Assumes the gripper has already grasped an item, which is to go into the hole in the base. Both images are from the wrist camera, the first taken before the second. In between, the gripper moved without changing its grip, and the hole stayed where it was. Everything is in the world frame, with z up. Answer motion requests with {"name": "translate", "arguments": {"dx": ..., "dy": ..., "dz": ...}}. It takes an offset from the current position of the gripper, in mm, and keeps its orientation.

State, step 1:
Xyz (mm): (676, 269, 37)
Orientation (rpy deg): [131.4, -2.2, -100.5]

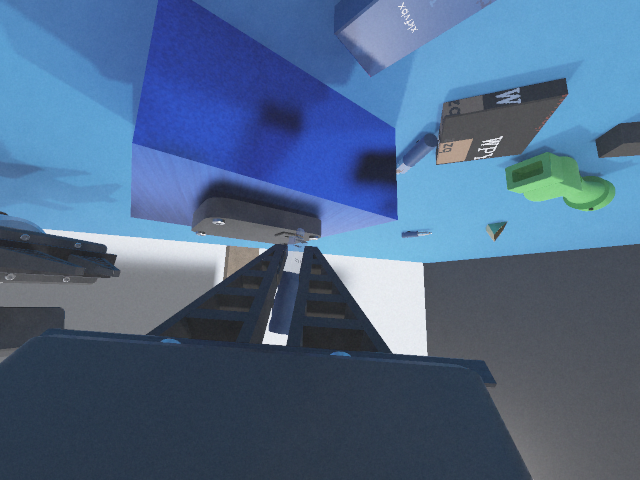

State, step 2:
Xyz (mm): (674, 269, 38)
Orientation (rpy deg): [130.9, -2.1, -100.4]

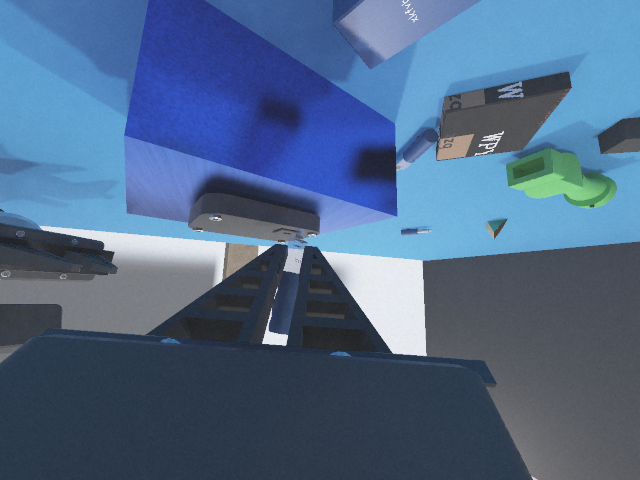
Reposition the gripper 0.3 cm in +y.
{"name": "translate", "arguments": {"dx": 0, "dy": 3, "dz": 0}}
